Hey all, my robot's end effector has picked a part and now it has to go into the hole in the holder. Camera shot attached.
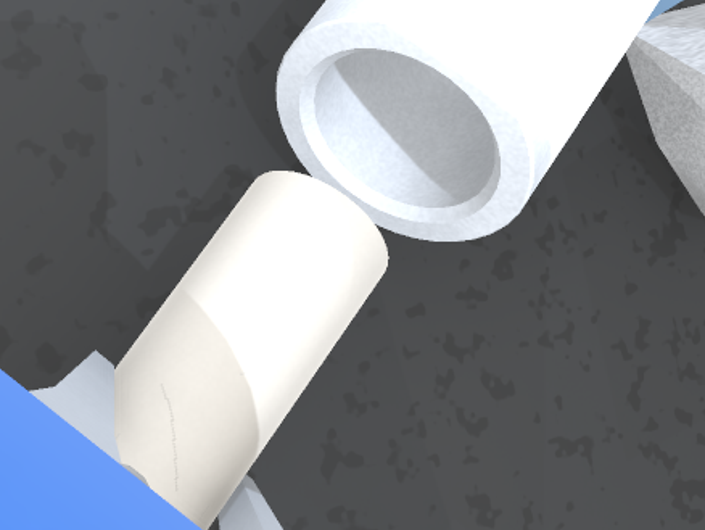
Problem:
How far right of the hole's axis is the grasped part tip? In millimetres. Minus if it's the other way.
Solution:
-1.8

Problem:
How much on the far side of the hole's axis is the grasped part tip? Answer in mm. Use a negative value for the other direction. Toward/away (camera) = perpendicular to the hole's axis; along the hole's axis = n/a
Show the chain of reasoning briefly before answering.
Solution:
Tip at x=316, y=229, hole at x=394, y=142
Gap along the axis ≈ 14.9 mm
Pushed straight in, it lands at x=368, y=158
Its miss has a component of 27.9 px away from the camera
Scale that way ≈ 4.37 px/mm
Offset = 27.9 / 4.37 = 6.4 mm
Final answer: 6.4

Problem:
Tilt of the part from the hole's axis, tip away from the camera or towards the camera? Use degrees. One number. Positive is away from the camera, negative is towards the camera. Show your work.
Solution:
Tip at x=316, y=229
30 mm back along its center line: x=205, y=386
If it were straight, that would be at x=205, y=383
The difference has a component of 2.4 px away from the camera
At about 2.28 px/mm, that's 2.4 / 2.28 = 1.1 mm
Its tail end leans asin(1.1 / 30) = 2° that way, so its tip points towards the camera
Final answer: -2

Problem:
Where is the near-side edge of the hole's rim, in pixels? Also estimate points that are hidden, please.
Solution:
x=438, y=82

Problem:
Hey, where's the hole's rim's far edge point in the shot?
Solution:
x=358, y=191

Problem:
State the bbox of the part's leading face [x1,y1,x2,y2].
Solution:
[250, 170, 388, 283]

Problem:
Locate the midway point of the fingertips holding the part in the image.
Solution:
x=165, y=426

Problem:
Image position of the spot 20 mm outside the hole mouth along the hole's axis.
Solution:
x=322, y=243
